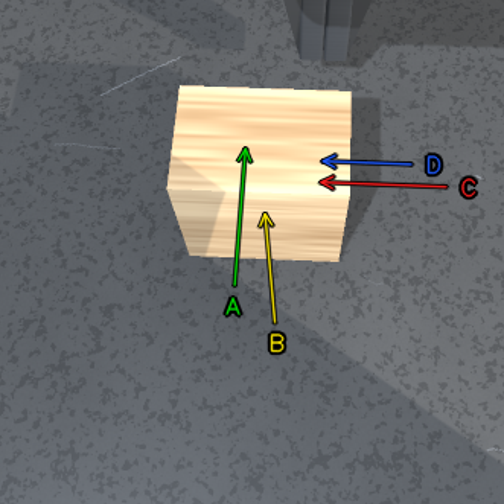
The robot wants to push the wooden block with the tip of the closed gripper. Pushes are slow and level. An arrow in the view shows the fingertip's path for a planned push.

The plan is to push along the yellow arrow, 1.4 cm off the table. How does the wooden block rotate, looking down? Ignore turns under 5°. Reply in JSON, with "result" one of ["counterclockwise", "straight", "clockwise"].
{"result": "straight"}
